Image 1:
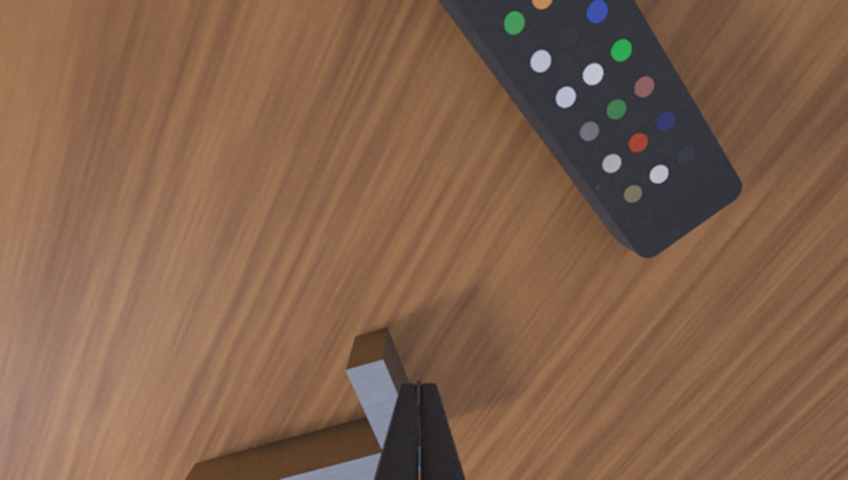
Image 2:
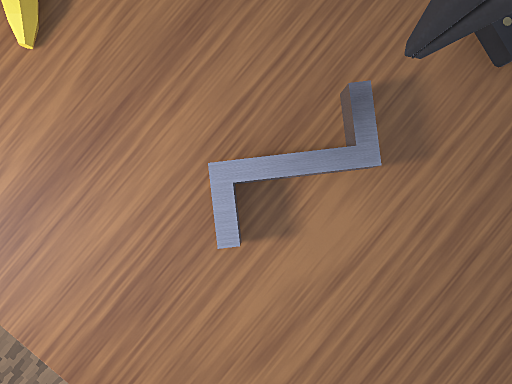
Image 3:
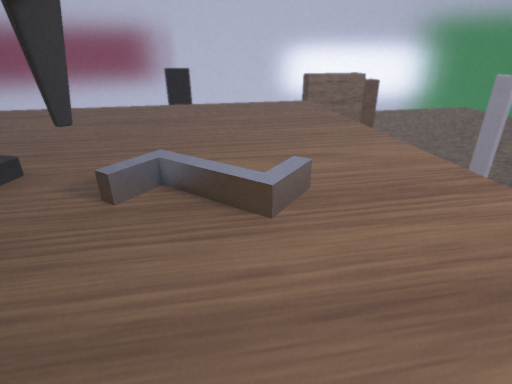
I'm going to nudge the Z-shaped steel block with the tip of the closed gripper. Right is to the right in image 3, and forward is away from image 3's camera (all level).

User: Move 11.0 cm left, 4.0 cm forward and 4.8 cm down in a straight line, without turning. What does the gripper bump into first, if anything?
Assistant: The remote
